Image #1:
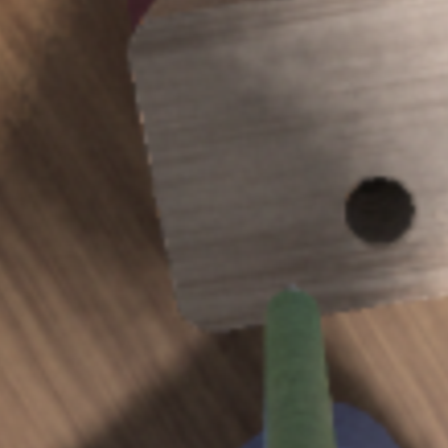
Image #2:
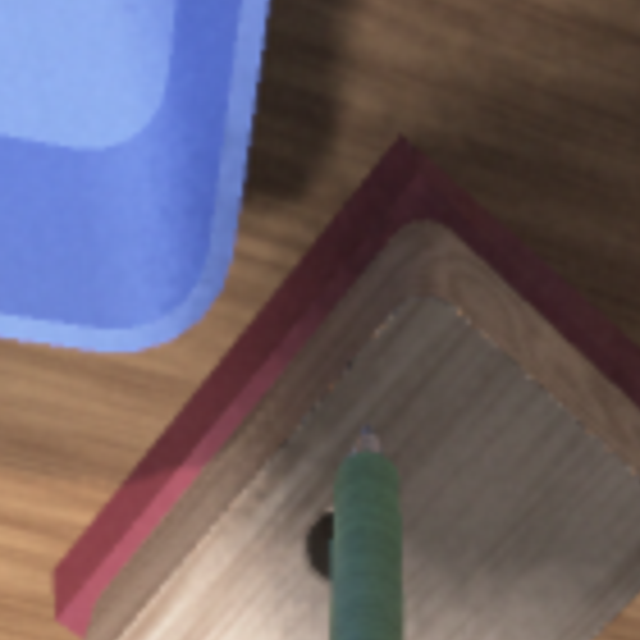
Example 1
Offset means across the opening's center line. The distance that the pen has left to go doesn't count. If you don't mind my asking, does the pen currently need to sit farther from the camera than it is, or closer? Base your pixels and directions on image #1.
closer
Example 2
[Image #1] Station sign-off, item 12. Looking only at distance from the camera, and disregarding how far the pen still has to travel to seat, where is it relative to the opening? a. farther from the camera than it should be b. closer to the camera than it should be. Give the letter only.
a
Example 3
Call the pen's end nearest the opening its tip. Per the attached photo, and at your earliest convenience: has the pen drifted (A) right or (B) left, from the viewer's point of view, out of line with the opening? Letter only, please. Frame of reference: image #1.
B
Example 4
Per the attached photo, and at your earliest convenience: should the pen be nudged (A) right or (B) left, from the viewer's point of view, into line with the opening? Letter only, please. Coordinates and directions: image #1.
A
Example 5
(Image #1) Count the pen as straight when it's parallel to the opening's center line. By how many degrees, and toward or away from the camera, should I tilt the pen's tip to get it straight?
2 degrees, toward the camera.
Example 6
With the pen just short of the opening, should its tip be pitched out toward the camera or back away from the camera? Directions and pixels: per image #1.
Out toward the camera
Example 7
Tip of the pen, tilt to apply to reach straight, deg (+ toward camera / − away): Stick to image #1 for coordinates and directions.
2°
